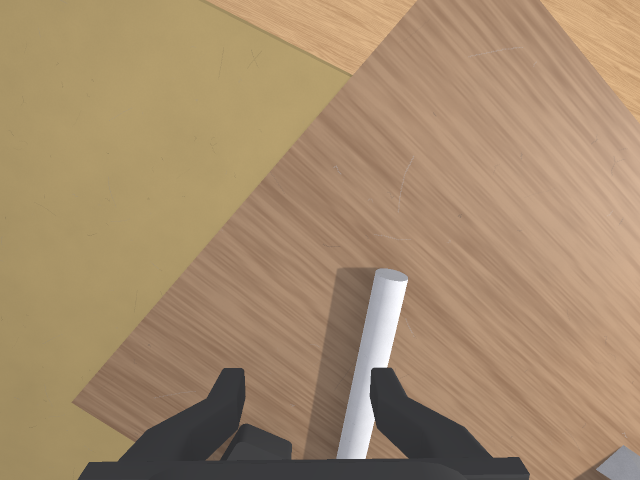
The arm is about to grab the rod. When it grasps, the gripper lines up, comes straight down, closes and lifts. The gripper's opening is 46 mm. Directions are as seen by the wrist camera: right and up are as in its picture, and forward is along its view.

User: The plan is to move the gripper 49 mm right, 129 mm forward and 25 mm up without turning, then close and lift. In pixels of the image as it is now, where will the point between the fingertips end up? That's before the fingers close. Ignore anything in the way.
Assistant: (384, 279)

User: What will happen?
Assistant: It's held firmly, and lifts cleanly.
